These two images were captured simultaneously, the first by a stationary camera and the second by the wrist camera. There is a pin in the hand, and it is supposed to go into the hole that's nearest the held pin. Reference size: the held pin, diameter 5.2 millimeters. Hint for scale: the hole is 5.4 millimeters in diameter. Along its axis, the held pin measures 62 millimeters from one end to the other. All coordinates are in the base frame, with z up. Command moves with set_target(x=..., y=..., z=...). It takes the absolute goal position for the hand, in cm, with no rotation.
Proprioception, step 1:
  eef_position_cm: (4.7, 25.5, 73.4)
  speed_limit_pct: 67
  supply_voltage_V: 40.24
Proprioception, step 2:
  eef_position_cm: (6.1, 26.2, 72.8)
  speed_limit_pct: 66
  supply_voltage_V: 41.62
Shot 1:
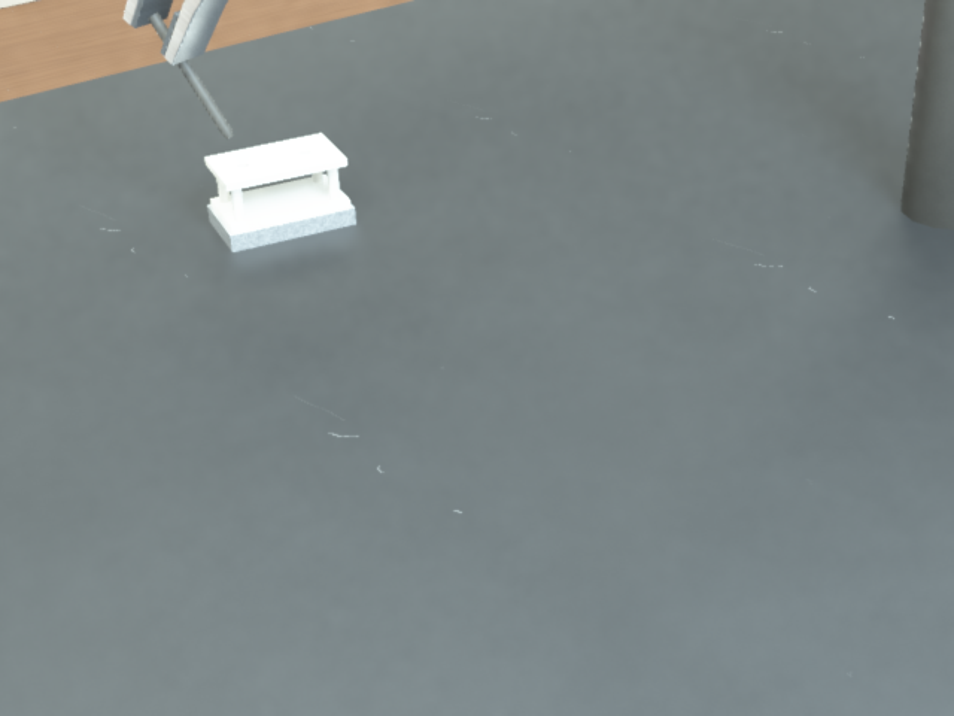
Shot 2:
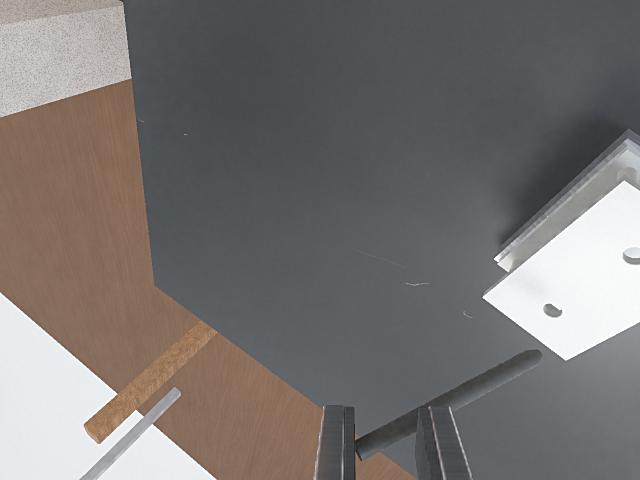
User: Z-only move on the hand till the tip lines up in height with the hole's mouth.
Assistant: set_target(x=6.1, y=26.2, z=71.3)

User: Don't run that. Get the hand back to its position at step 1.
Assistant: set_target(x=4.7, y=25.5, z=73.4)
